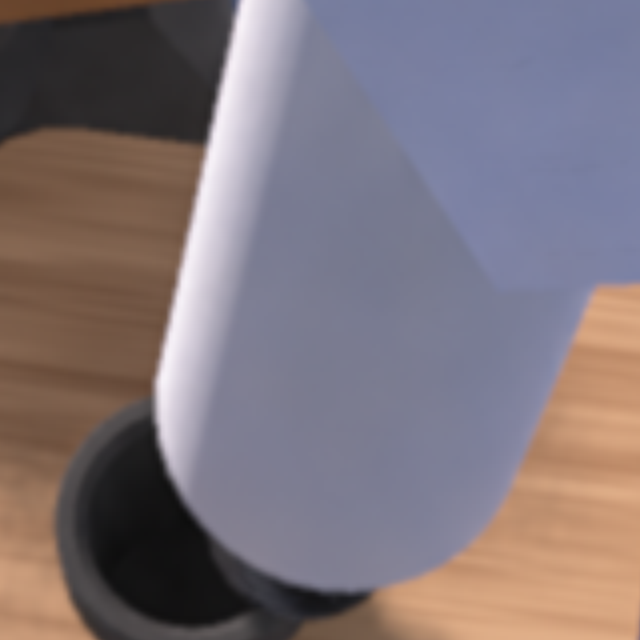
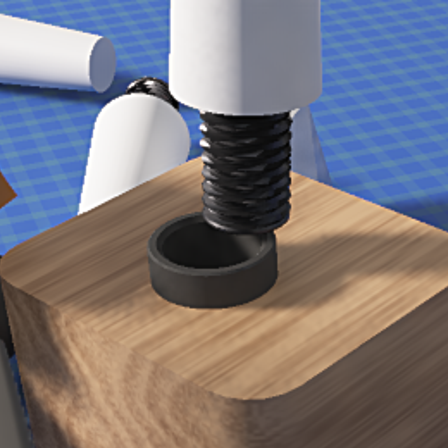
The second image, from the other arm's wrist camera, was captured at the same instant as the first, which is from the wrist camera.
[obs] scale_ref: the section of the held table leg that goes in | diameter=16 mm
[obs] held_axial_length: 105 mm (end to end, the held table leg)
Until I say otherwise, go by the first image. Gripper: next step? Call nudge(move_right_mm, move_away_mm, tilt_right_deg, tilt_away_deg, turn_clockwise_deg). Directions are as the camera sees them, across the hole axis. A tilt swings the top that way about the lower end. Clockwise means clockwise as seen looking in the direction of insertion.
nudge(-9.1, 0.6, -4, 1, 0)
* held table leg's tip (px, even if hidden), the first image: (304,530)
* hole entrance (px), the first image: (192,521)
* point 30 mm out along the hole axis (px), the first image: (186,351)
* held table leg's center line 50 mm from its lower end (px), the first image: (407,206)
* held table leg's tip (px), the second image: (246,216)
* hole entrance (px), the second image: (211,240)
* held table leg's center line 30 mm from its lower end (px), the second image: (246,48)
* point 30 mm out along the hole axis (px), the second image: (198,73)
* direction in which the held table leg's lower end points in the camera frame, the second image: [-0.03, 0.80, 0.60]
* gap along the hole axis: 0.06 cm
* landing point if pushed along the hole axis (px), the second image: (246,220)
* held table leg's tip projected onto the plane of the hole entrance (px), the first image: (304,533)
